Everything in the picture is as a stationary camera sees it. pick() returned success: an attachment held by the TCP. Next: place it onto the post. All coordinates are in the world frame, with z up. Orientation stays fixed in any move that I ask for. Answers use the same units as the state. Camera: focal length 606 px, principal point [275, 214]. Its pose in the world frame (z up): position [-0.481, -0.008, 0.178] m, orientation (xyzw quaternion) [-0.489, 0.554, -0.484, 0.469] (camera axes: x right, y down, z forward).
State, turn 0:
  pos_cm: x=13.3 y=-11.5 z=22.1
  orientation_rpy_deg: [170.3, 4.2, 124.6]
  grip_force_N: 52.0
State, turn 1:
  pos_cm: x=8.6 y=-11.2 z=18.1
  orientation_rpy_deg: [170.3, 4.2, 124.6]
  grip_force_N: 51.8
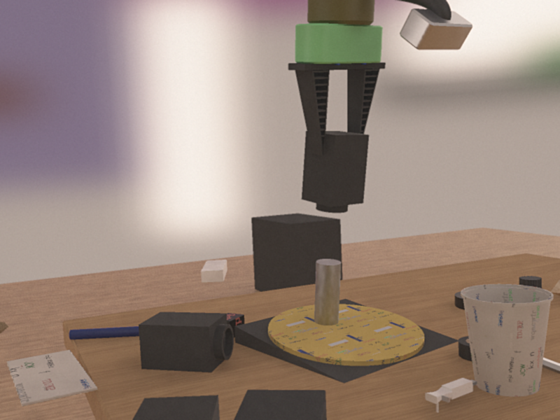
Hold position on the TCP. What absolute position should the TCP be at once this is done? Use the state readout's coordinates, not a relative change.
x=8.6 y=-11.2 z=18.1

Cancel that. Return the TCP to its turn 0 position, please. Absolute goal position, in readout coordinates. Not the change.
x=13.3 y=-11.5 z=22.1
